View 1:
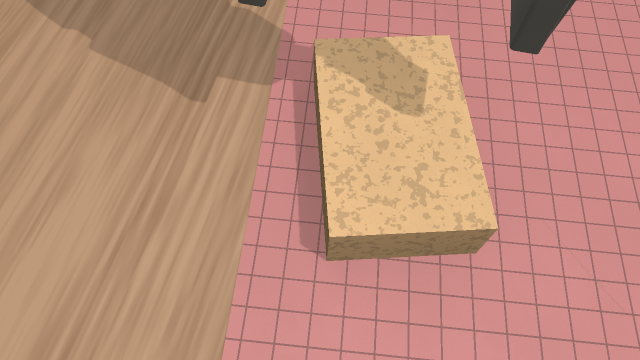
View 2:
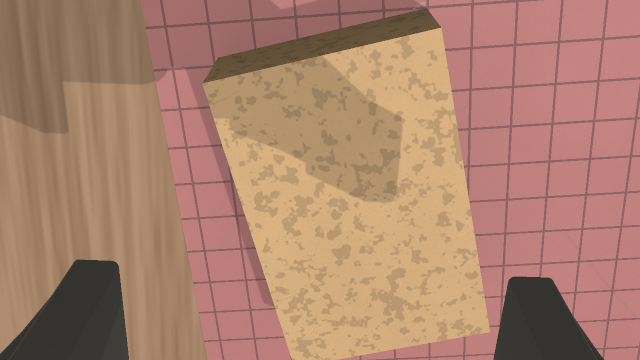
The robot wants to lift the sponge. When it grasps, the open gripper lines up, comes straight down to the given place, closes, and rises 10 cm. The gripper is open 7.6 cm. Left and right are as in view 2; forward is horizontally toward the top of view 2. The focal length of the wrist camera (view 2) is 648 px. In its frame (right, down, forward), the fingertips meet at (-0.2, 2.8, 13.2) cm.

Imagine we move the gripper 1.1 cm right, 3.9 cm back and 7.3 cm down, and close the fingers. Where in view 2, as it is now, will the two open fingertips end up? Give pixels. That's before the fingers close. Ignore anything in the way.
(237, 274) and (467, 283)

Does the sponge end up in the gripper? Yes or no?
No
